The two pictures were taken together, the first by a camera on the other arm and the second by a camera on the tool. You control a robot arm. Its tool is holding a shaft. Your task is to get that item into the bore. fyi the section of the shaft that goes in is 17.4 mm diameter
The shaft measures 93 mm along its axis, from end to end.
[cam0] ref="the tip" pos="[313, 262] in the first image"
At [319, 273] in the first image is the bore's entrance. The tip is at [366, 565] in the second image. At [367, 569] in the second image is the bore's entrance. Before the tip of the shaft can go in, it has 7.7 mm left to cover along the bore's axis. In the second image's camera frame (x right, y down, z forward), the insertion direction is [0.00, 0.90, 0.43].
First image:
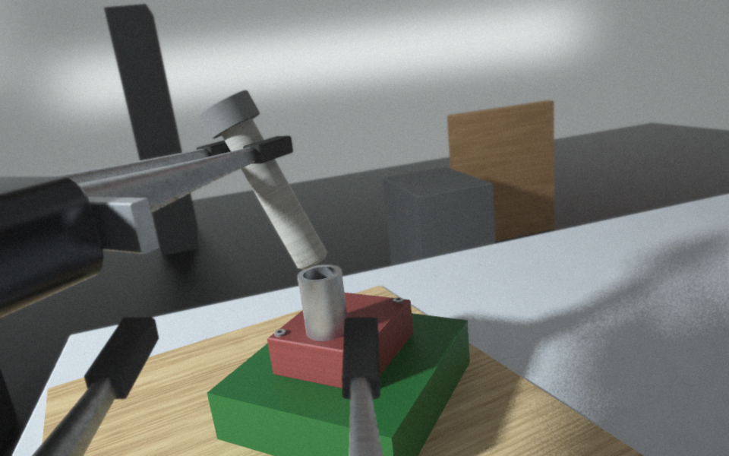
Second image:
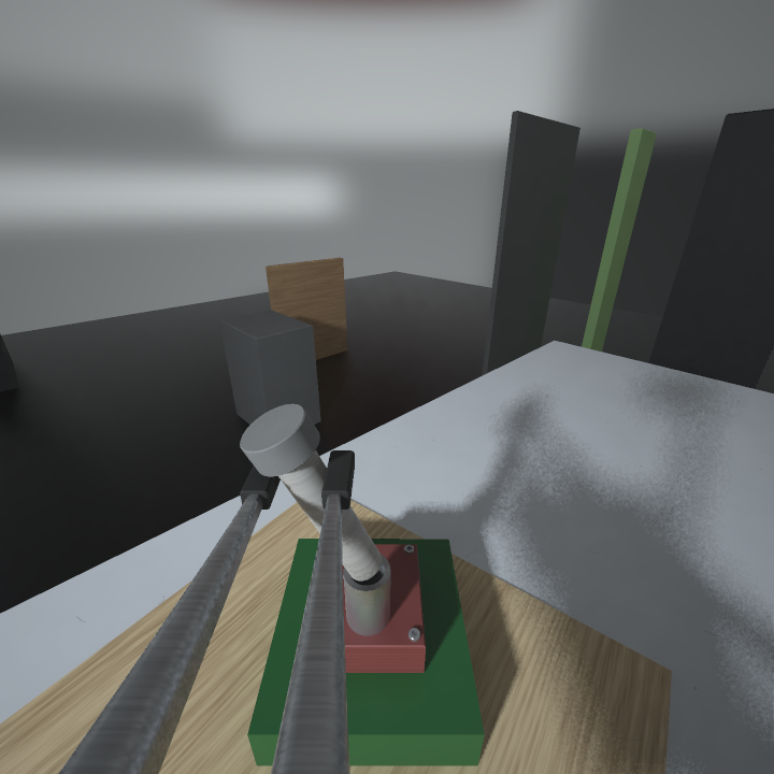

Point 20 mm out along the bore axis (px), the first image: [314, 238]
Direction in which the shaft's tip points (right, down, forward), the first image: [0.46, 0.86, 0.21]
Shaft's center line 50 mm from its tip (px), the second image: [322, 500]
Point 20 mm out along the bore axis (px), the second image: [366, 541]
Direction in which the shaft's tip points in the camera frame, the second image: [0.35, 0.79, 0.51]
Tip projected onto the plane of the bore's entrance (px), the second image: [366, 576]
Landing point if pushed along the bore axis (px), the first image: [315, 275]

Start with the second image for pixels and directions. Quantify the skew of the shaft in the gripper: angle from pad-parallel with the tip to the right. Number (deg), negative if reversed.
21

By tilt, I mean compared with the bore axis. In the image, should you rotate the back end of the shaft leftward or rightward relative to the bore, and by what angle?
Rightward, 21°

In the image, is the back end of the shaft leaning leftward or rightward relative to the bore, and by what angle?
Leftward, 21°

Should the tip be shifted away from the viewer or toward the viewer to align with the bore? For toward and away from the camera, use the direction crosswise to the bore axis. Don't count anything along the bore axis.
Away

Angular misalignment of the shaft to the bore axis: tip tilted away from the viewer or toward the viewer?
Away

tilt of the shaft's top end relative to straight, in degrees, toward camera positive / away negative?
+5°

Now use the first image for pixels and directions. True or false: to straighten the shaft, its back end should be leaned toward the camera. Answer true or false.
true

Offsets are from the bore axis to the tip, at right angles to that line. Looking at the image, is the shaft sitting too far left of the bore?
Yes
